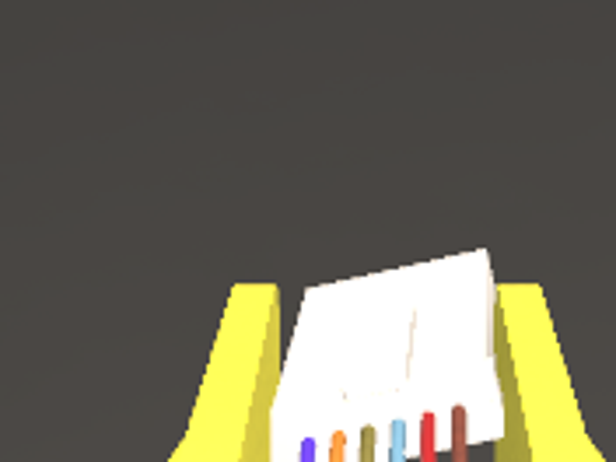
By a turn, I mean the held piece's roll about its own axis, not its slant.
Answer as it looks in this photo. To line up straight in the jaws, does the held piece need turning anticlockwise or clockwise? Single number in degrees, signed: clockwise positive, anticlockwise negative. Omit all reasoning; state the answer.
14

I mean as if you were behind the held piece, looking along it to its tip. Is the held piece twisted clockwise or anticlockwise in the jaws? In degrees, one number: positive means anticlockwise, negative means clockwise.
14
